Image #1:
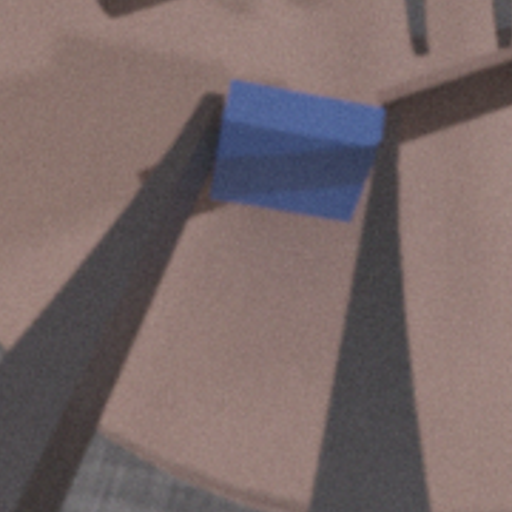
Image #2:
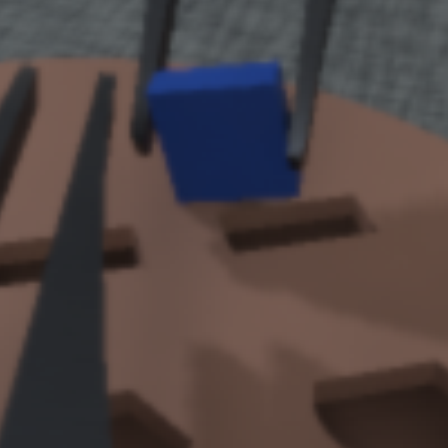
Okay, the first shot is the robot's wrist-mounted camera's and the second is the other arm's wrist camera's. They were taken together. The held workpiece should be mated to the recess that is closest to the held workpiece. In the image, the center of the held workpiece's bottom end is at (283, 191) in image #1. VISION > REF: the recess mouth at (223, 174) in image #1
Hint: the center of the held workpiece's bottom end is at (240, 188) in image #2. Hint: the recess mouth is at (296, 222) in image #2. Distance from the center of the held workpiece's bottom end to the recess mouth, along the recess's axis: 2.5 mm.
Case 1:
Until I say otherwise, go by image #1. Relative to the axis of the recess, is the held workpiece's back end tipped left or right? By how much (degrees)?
Right, 14°
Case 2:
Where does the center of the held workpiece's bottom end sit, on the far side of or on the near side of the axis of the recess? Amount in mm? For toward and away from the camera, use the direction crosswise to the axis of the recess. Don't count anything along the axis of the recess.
Near side, 6.7 mm
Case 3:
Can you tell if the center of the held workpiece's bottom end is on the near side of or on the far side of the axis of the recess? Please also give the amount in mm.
Near side, 6.7 mm
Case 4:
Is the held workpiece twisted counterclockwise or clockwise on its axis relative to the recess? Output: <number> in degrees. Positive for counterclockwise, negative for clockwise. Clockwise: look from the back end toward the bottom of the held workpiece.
-26
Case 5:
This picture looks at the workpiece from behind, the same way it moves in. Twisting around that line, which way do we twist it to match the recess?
Counterclockwise.
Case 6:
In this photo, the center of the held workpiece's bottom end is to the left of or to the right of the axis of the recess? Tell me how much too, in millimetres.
Right, 6.9 mm
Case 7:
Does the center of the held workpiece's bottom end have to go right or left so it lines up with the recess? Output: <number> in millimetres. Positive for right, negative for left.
-6.9
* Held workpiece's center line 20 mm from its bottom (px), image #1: (304, 116)
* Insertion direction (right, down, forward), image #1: [0.03, 0.49, 0.87]
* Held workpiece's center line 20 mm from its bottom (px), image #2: (213, 80)
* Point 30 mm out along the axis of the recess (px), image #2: (312, 48)
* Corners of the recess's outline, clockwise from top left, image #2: (215, 213), (354, 194), (378, 232), (233, 253)
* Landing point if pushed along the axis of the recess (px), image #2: (239, 201)
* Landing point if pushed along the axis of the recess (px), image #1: (285, 199)
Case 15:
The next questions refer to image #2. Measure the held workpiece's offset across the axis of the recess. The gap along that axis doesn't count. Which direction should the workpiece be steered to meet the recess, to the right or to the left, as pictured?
It should be steered to the right.
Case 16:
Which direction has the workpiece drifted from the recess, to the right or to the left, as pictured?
It has drifted to the left.
